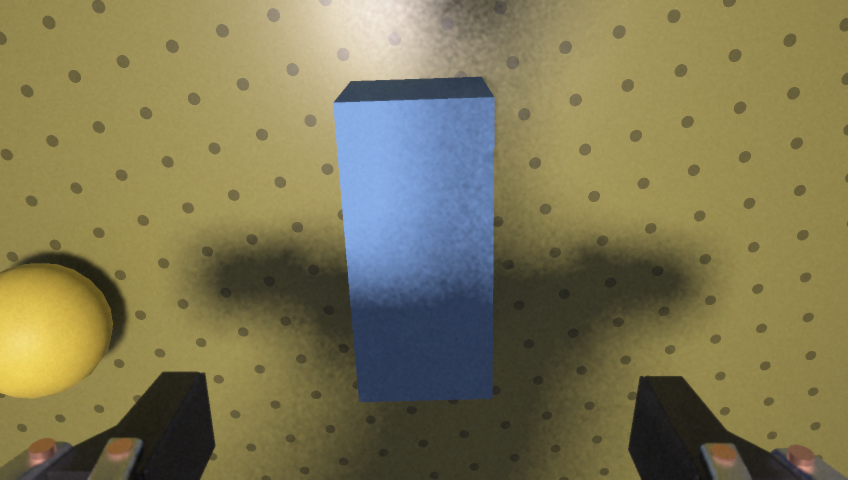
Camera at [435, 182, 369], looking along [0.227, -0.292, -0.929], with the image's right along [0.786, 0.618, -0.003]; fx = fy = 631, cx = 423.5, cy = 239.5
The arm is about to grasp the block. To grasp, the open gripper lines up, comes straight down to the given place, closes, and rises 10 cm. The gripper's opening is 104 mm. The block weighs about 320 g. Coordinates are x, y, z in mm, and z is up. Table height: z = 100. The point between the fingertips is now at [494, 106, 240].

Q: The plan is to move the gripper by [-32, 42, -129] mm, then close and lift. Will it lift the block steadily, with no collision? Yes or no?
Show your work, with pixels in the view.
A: Open fingertips: [297, 104] and [553, 106]
Their height above the table: 10 mm
Way in: clear.
The fingers overlap it by 43 mm from their tips.
Width at the pads: 54 mm
Once gripped, the pads press on it head-on.
Weight: about 320 g
Center of mass: [420, 238], 55 mm horizontally from the middle of where it's gripped
The pads can hold that.
Answer: Yes
